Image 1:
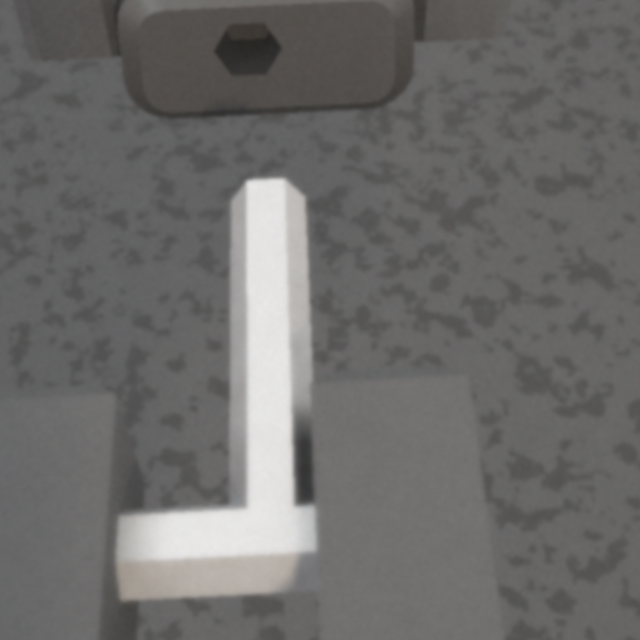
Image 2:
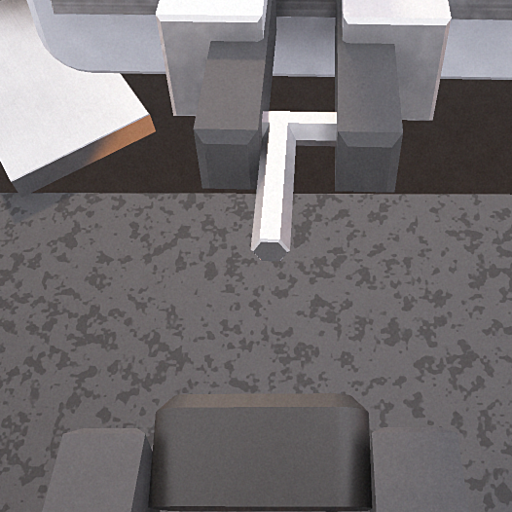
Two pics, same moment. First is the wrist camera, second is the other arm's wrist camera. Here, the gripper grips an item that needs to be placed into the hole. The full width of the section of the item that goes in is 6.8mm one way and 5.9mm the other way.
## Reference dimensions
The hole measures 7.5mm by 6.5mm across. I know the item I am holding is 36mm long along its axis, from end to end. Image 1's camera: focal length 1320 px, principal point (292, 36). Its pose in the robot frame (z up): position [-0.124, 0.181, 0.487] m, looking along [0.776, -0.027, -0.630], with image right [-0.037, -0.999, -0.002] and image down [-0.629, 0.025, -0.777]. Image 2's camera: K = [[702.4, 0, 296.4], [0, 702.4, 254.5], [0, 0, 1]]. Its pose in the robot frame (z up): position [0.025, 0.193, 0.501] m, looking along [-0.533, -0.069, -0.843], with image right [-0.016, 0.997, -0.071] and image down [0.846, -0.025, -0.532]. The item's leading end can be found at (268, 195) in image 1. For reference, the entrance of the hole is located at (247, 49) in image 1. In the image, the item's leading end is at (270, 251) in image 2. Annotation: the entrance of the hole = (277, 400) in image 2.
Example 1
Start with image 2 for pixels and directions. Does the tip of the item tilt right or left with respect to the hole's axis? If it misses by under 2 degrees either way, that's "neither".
Left
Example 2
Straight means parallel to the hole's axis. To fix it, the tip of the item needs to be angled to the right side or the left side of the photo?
It needs to be angled to the right side.
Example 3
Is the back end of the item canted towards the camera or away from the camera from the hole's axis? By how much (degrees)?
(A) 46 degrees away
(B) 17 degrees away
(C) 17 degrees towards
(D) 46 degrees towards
B
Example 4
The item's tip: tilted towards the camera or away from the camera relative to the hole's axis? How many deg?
Towards, 17 degrees
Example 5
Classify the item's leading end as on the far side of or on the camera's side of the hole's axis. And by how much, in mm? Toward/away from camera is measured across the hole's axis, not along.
Far side, 1 mm
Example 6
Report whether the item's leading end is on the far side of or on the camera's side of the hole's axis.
Far side
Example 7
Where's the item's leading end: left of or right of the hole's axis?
Left
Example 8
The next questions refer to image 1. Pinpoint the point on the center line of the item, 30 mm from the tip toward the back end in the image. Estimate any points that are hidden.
(273, 514)
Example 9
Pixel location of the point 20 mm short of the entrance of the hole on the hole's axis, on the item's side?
(249, 153)
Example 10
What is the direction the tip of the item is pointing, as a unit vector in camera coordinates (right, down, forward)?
[-0.03, -0.73, 0.69]
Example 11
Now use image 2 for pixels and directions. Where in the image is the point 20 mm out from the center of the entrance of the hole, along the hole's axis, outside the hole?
(278, 280)
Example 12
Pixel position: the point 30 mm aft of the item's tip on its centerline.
(279, 136)
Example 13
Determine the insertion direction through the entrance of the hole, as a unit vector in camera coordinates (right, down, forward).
[0.00, 0.93, -0.38]
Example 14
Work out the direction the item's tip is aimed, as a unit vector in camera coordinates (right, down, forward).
[-0.03, 0.77, -0.64]
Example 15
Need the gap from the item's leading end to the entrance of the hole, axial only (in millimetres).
26 mm
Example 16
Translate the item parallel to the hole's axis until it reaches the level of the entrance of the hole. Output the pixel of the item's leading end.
(267, 401)
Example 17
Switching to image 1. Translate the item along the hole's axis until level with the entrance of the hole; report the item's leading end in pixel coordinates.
(263, 56)
